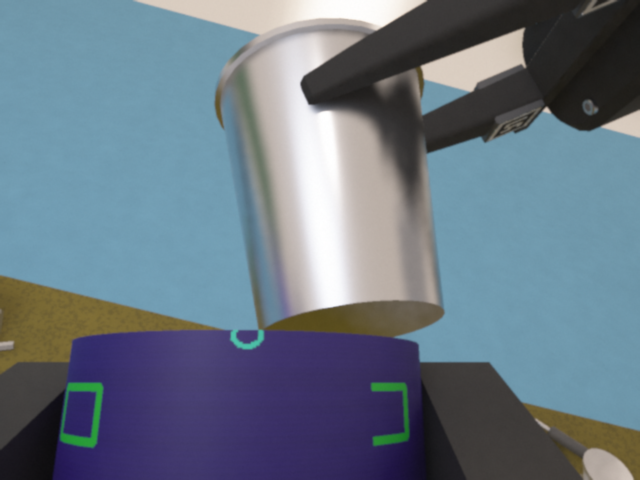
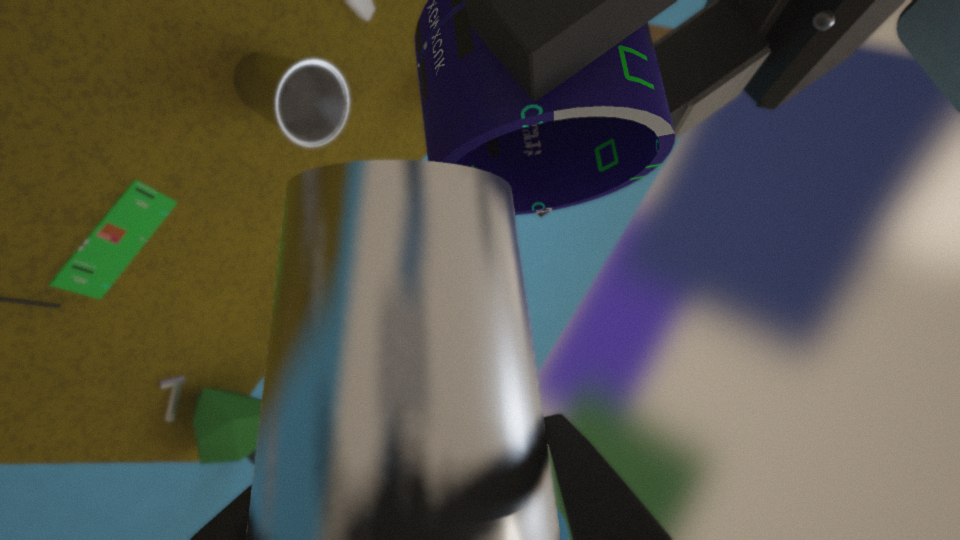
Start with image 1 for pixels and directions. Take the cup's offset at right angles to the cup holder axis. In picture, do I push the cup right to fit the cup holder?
No
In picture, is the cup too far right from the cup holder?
Yes
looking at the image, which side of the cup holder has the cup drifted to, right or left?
right
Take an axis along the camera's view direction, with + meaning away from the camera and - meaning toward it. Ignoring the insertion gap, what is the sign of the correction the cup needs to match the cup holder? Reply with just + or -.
-
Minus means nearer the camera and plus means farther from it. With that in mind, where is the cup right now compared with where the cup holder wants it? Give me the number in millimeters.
+28.8 mm
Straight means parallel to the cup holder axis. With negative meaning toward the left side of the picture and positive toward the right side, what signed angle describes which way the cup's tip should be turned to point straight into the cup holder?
-6°
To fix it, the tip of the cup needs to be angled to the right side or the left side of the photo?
It needs to be angled to the left side.
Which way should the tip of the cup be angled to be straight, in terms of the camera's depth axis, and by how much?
Away from the camera, 7°
